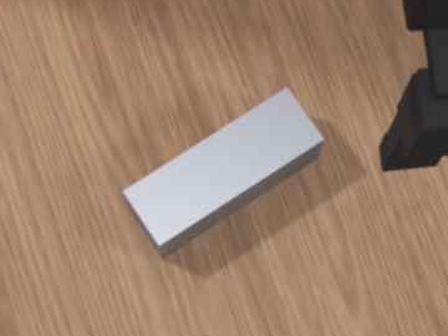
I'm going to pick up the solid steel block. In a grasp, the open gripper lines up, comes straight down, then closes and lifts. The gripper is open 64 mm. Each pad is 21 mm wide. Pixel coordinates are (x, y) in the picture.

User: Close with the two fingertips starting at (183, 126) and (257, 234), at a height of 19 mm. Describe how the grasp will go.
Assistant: It's held firmly, and lifts cleanly.
